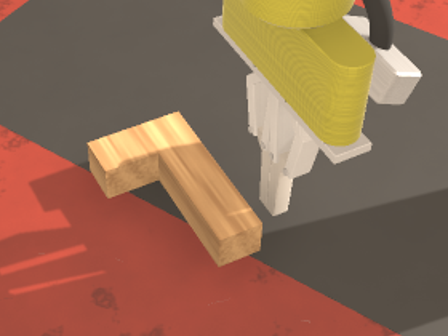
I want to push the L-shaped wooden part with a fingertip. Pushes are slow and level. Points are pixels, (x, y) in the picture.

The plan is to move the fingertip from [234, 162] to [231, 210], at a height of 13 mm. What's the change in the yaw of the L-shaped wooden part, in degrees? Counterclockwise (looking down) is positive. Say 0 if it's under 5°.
-10

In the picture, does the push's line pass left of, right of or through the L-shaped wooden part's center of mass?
Right of it

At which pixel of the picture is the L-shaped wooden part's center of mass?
[178, 179]

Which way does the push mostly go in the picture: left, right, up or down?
down
